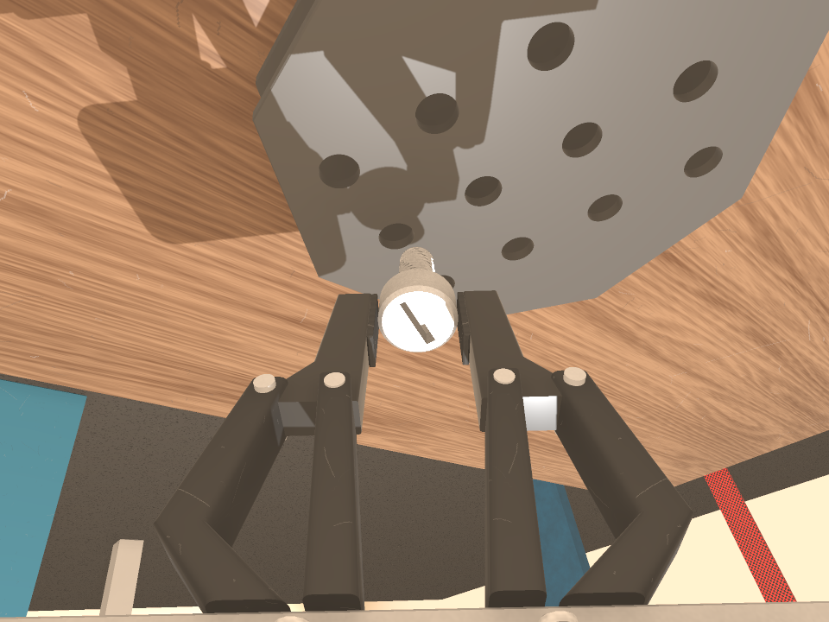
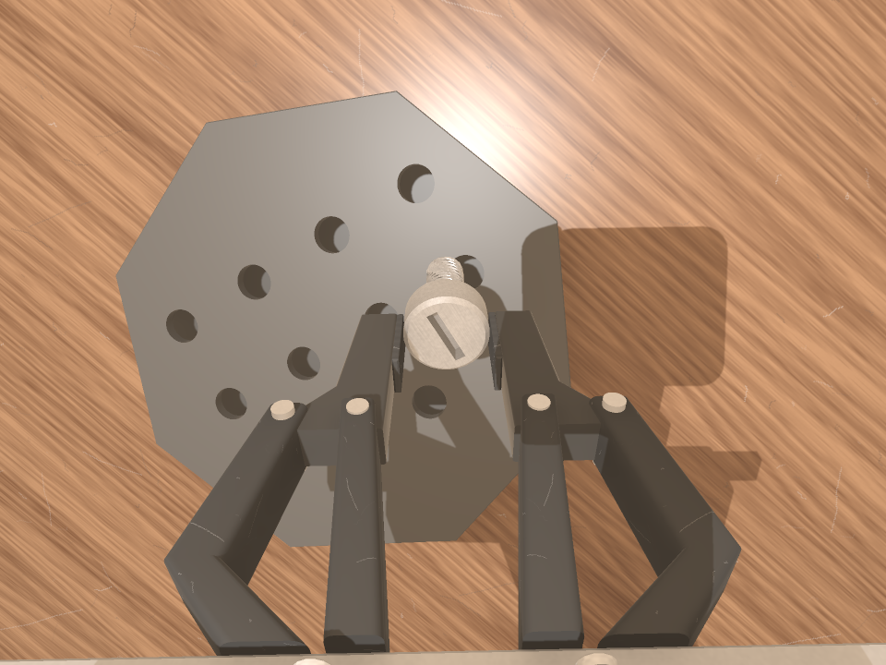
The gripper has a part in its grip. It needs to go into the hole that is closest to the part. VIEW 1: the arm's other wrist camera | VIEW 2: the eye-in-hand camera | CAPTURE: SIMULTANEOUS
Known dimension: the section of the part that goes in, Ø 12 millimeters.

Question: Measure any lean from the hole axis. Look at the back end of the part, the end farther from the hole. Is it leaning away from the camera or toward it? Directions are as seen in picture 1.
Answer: Toward it
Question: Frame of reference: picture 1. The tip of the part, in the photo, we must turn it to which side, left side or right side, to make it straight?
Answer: left
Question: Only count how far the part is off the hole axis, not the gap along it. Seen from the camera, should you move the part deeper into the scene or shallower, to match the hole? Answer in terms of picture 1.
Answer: Shallower
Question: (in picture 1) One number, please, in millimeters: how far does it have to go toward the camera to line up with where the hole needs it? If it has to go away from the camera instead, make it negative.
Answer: +2.1 mm
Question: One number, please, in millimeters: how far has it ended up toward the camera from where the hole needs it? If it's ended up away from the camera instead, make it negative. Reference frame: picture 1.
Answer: -2.1 mm
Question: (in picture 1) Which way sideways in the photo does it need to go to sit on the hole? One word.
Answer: left
